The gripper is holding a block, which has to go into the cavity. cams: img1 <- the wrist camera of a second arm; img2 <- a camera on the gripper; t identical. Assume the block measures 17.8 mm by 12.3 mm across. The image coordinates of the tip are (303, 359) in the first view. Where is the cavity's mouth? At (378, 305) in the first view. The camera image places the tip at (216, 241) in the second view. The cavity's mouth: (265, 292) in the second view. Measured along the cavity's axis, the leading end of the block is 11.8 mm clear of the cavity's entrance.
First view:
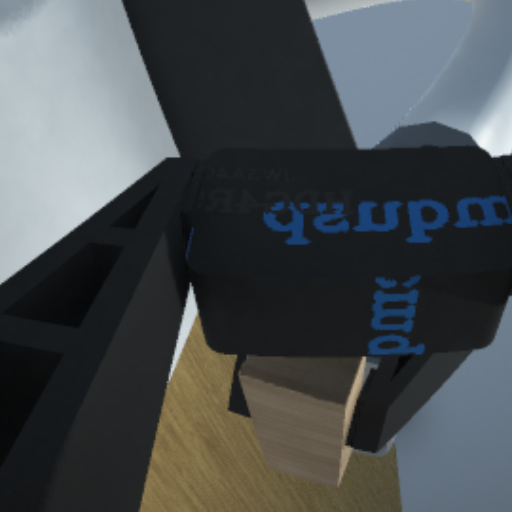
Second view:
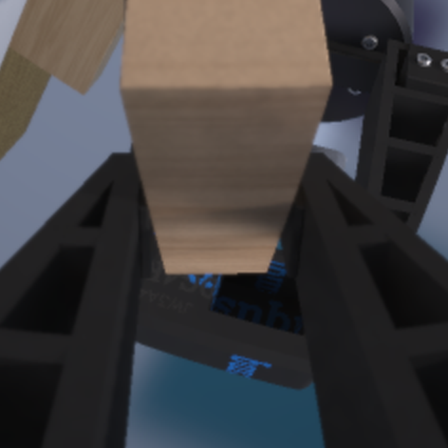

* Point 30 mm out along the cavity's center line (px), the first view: (368, 392)

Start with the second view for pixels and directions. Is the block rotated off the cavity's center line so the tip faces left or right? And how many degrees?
0°
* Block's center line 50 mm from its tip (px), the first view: (309, 440)

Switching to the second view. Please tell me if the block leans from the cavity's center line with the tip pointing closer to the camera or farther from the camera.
Farther

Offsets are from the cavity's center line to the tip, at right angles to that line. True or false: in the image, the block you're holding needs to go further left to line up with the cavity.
False

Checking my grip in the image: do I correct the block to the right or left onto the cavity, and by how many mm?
Right, 11.2 mm
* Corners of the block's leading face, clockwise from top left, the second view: (167, 210), (263, 209), (266, 272), (166, 273)

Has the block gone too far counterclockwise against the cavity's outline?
Yes

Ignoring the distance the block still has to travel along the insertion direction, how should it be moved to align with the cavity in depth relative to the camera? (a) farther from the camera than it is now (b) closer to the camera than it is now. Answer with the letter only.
b
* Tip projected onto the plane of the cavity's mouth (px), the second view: (213, 263)
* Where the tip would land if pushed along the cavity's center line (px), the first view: (302, 321)

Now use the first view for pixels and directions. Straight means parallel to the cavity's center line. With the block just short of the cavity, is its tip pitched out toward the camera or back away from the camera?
Out toward the camera

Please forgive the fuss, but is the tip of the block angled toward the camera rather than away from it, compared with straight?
Yes
